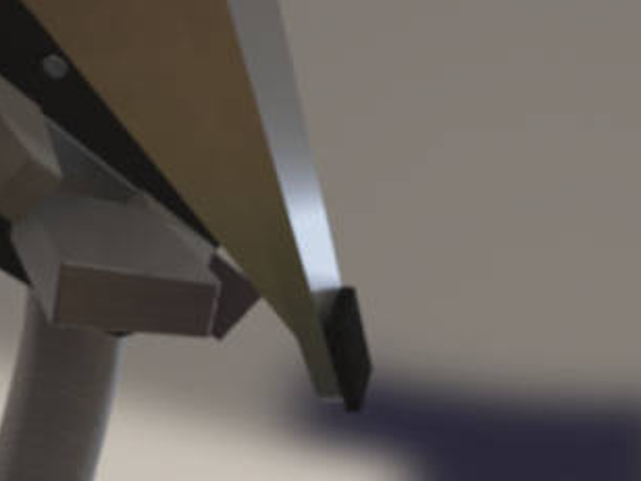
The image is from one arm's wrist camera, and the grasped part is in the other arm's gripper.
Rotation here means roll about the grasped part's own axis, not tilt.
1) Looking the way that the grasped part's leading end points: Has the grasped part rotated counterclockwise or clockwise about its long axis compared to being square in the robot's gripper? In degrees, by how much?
clockwise, 31°
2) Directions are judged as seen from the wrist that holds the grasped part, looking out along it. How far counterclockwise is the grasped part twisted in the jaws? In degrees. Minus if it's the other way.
-31
